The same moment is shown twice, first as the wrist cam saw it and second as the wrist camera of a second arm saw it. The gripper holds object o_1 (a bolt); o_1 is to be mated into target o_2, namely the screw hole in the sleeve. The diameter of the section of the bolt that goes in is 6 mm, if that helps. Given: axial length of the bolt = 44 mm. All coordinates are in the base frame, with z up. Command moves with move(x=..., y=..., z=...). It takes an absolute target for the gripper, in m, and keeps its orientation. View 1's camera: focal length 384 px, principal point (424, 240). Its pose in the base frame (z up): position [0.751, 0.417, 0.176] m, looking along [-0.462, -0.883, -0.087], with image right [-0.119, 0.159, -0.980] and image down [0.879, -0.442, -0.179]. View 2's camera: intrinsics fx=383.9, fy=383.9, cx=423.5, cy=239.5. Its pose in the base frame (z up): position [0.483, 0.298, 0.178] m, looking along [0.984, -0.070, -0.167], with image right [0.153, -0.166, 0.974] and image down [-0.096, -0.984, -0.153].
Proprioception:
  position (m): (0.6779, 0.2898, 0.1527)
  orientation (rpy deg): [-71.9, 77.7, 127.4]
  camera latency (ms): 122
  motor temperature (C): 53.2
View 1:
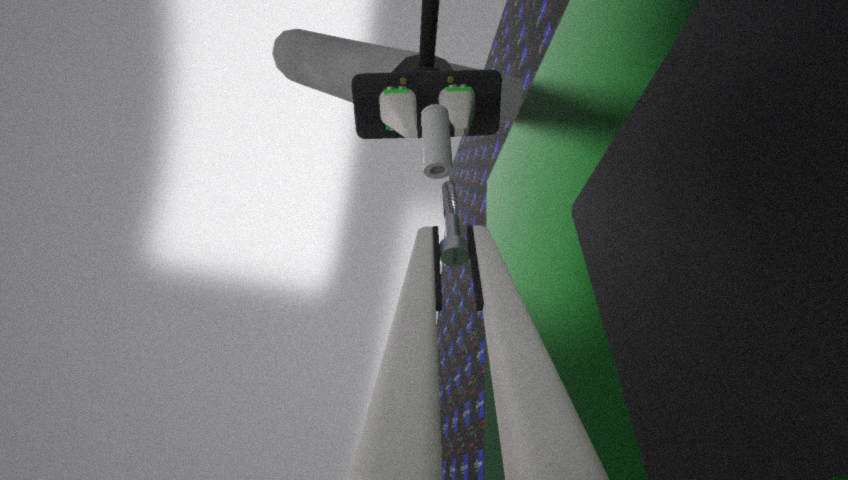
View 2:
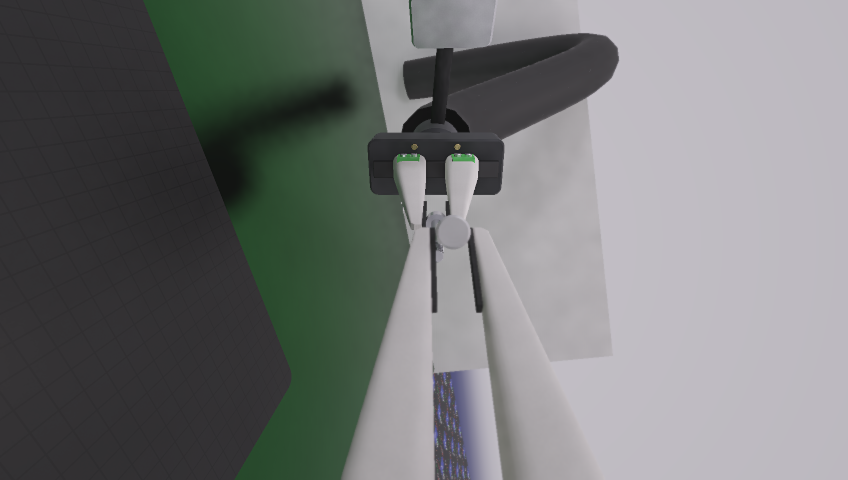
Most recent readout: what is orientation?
[-71.9, 77.7, 127.4]
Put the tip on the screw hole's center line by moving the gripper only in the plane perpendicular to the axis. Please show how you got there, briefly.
Now at (0.6779, 0.2898, 0.1527)
Move by (0.0016, 0.0097, 0.0063)
x: 0.6779 + 0.0016 = 0.6795
y: 0.2898 + 0.0097 = 0.2995
z: 0.1527 + 0.0063 = 0.1590
Answer: move(x=0.6795, y=0.2995, z=0.1590)
